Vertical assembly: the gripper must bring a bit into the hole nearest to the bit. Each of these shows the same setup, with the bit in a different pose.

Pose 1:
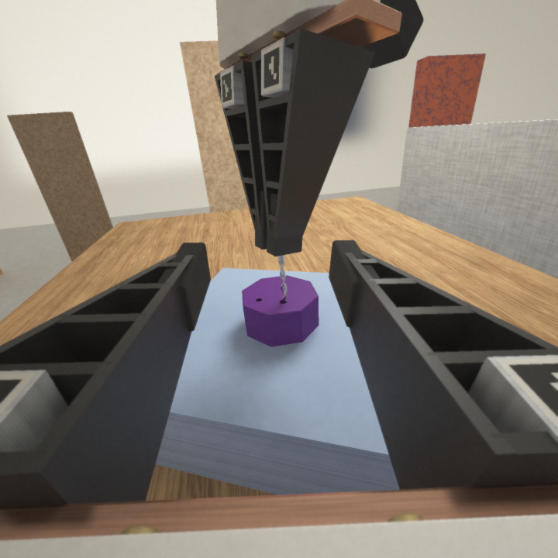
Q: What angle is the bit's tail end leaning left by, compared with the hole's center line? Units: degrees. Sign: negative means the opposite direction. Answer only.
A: 1
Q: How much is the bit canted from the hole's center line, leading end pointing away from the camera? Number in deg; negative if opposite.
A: -2
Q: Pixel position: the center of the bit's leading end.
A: (285, 300)
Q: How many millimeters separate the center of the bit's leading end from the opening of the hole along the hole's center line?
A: 0.2 mm

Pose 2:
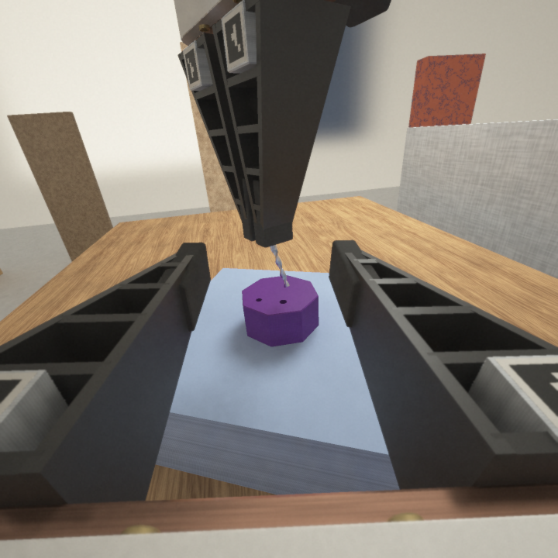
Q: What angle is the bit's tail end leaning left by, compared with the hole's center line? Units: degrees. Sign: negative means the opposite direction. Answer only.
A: 12
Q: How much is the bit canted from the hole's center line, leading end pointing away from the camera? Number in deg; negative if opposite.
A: 9
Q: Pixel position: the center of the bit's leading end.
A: (286, 286)
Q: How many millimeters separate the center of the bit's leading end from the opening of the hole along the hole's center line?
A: 11.3 mm

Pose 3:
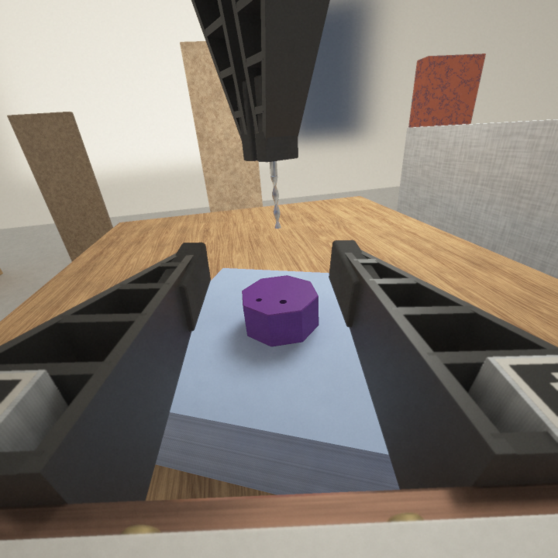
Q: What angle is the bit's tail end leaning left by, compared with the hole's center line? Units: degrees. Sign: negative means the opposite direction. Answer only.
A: 0
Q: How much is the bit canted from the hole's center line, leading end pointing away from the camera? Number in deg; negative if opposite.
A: 0
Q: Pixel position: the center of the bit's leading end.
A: (277, 228)
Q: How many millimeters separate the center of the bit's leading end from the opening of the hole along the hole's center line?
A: 52.8 mm

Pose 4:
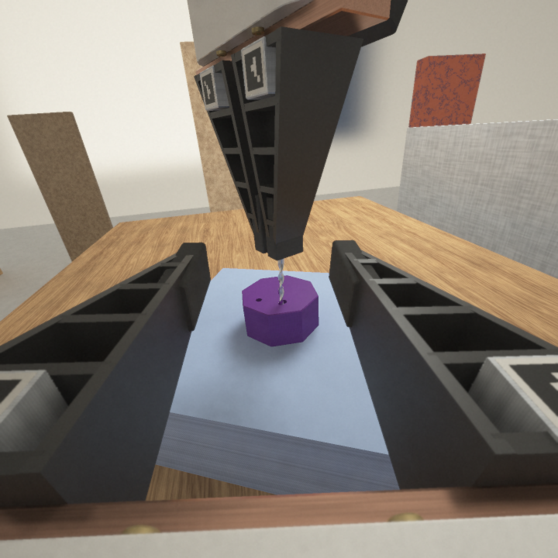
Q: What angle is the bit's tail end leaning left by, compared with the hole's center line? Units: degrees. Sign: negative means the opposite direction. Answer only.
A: -4
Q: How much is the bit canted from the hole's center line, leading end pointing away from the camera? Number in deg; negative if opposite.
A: -2
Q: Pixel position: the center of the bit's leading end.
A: (281, 304)
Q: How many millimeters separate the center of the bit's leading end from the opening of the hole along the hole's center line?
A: 0.3 mm
